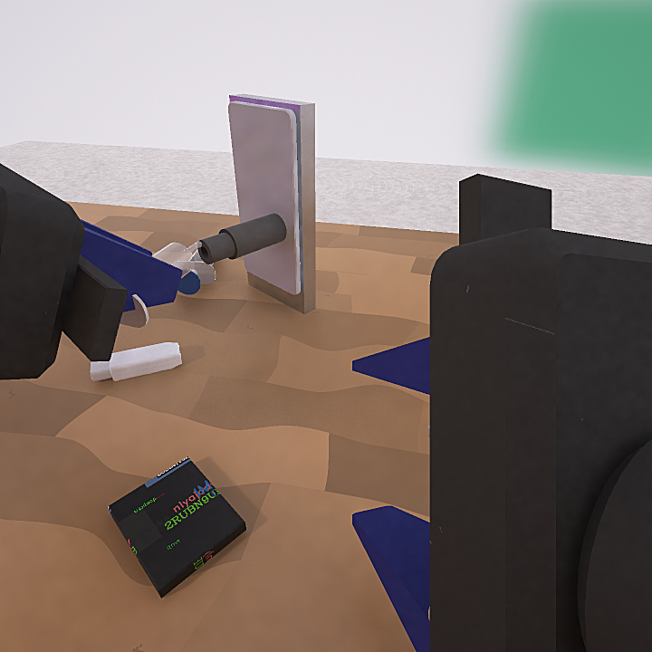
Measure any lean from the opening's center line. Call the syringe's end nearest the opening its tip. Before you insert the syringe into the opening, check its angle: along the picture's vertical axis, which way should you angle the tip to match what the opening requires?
Down

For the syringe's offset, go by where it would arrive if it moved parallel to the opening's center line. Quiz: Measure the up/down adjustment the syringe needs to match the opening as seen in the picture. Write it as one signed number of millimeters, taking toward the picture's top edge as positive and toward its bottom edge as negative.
-5 mm

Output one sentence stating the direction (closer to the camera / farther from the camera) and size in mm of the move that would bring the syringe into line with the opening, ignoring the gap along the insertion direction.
Move it 2 mm farther from the camera.

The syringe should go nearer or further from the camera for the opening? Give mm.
Further, 2 mm.

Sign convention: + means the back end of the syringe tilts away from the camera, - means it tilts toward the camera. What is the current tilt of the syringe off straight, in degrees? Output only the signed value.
-21

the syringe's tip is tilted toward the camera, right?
no

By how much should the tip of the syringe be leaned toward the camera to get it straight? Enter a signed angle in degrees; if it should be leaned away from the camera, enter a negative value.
21°
